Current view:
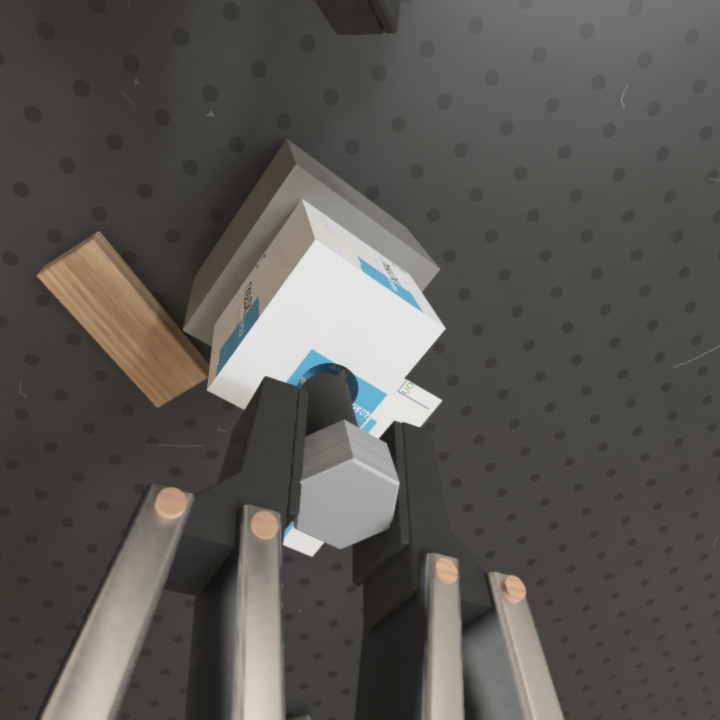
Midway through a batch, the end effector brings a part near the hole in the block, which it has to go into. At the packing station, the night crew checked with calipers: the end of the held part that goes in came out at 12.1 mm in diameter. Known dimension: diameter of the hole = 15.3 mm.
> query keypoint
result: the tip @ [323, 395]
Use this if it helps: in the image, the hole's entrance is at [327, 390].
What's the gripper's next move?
Move the part 1.2 mm right. Then push it straight in.

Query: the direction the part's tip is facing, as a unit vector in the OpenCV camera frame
[-0.15, -0.46, 0.88]

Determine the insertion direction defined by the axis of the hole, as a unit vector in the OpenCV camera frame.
[-0.16, -0.46, 0.88]

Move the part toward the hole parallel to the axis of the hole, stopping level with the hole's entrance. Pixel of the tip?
[323, 391]

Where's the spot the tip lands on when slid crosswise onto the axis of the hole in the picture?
[328, 394]

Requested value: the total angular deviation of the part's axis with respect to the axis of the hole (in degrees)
0
